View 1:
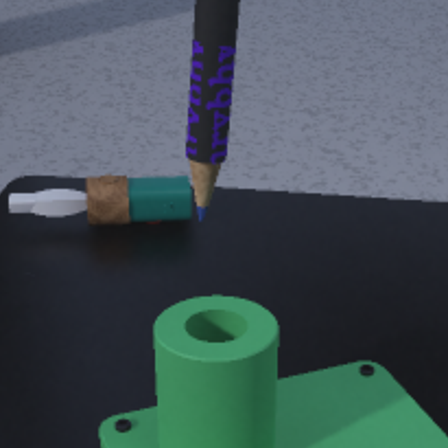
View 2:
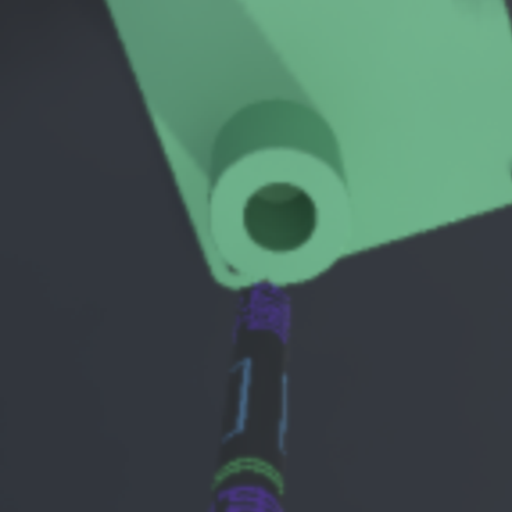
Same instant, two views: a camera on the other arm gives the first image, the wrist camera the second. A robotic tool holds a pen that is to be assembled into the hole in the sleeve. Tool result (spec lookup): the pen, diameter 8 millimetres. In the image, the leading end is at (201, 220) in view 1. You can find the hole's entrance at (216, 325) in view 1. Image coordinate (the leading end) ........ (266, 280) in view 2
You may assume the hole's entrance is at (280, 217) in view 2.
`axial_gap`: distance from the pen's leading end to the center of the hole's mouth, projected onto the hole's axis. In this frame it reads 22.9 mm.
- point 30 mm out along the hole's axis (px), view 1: (215, 193)
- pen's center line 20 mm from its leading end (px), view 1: (208, 122)
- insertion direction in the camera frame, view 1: [-0.03, 0.85, 0.53]
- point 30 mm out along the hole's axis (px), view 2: (284, 280)
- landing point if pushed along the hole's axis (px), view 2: (264, 232)
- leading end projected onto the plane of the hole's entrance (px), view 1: (202, 318)

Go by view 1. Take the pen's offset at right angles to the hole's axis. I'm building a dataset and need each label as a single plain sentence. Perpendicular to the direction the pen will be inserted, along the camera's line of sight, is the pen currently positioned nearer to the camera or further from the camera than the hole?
It is positioned further from the camera.

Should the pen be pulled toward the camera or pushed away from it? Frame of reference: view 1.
pulled

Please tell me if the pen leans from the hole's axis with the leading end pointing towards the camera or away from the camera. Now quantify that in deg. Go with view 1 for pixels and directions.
2.1° towards

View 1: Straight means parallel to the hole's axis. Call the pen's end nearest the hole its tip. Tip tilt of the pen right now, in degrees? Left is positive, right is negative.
+4.8°

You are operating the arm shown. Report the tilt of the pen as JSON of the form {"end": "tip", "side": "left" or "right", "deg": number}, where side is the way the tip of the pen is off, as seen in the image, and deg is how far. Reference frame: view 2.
{"end": "tip", "side": "right", "deg": 1.9}

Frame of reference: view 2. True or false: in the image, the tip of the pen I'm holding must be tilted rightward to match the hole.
False
